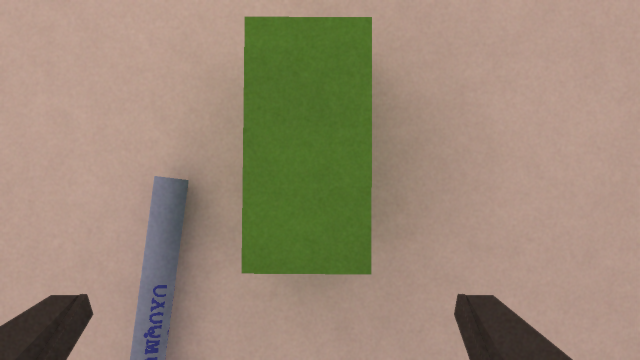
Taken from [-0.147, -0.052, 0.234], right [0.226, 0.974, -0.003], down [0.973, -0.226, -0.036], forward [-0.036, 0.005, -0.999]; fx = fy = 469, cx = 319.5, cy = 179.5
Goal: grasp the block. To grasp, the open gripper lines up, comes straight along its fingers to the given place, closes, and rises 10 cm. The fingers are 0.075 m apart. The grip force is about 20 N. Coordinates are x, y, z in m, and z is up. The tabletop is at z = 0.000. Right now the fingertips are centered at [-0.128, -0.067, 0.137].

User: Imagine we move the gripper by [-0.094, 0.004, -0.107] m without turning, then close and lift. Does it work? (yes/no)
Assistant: no

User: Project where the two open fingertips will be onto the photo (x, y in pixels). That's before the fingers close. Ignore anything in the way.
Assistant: [174, 36] and [344, 36]

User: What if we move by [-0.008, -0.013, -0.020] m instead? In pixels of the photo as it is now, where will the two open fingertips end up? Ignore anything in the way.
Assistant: [73, 267] and [373, 267]

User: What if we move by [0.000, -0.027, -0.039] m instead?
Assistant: [65, 294] and [325, 294]

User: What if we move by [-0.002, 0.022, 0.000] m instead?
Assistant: [193, 268] and [556, 268]

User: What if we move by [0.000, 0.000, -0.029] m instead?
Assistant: [144, 278] and [424, 278]

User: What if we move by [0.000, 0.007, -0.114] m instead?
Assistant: [230, 242] and [397, 242]
